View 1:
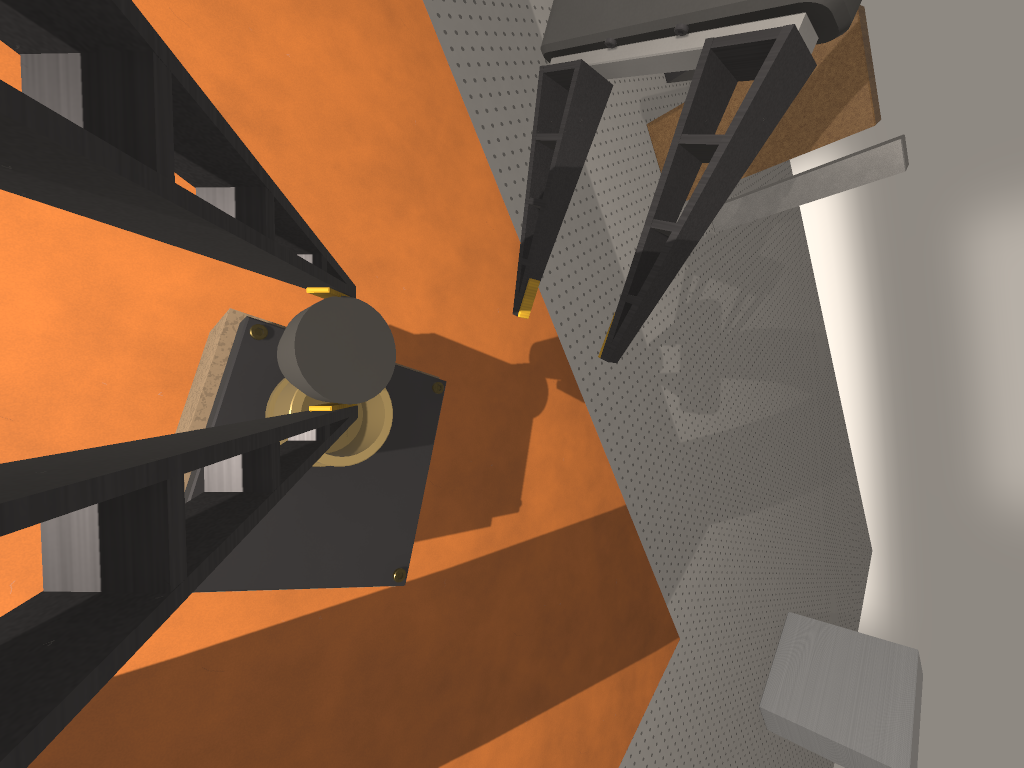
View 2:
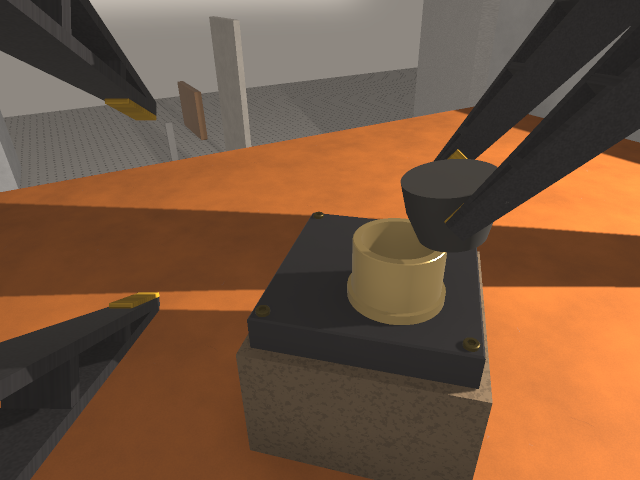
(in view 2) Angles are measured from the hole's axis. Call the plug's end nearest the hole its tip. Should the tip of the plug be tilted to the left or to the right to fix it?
The tip should be tilted to the left.
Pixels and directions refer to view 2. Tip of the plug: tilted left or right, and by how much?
Right by 8.9°
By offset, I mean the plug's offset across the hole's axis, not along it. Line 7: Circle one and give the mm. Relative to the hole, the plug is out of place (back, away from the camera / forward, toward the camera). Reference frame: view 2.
Forward, toward the camera, 16 mm
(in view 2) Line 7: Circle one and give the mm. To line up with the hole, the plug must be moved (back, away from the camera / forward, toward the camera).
Back, away from the camera, 16 mm
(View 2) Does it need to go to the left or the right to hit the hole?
left
